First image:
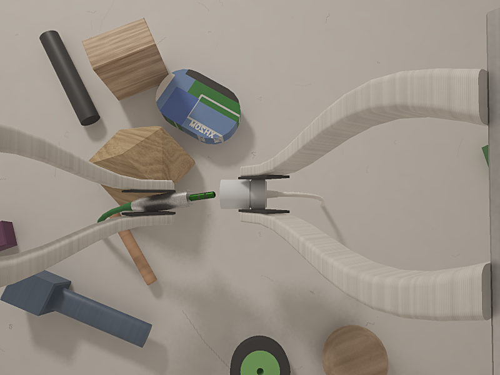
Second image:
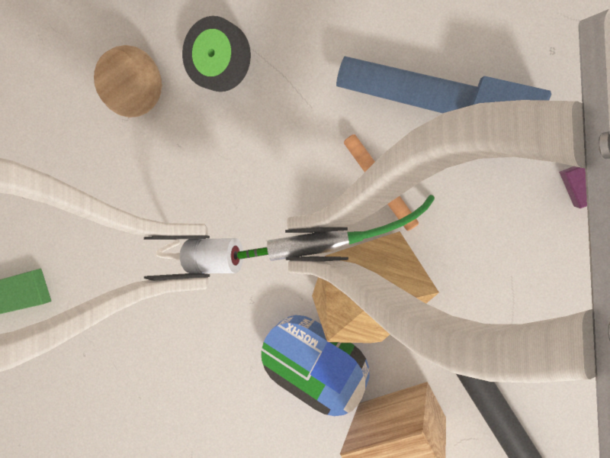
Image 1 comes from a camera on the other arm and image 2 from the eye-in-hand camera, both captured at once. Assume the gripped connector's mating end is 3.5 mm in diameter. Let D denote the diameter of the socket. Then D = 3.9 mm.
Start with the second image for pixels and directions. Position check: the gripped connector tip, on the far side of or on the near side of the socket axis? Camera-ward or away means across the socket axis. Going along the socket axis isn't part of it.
near side

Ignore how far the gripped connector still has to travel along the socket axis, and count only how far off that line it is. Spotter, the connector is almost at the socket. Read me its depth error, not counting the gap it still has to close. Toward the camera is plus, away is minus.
+4 mm

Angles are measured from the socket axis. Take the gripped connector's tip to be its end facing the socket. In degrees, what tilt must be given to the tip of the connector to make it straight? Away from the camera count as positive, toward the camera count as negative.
+12.0°

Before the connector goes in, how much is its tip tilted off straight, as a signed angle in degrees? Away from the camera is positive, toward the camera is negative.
-12.0°

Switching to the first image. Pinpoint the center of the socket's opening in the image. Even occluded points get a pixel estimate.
x=221, y=194

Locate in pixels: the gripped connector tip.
x=214, y=194

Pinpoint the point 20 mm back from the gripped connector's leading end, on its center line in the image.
x=179, y=199

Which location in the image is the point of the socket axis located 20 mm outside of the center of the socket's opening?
x=183, y=194

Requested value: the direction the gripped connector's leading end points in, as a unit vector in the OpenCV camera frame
[0.96, -0.14, -0.24]

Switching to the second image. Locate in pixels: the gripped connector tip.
x=237, y=255

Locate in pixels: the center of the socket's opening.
x=235, y=255

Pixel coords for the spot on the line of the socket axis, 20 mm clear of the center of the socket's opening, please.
x=278, y=254

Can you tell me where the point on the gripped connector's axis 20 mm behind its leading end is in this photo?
x=283, y=248

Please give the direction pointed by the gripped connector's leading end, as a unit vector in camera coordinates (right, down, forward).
[-0.98, 0.16, 0.09]

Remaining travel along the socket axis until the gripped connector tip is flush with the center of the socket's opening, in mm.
3 mm

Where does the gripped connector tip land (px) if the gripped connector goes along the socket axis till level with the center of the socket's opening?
x=231, y=255

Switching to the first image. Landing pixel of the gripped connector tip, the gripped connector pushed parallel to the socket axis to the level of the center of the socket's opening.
x=220, y=194

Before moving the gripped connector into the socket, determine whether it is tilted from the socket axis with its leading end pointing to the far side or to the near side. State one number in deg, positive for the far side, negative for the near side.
-12.2

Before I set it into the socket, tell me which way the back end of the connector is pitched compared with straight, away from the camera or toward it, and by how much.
Away from the camera by 12.2°
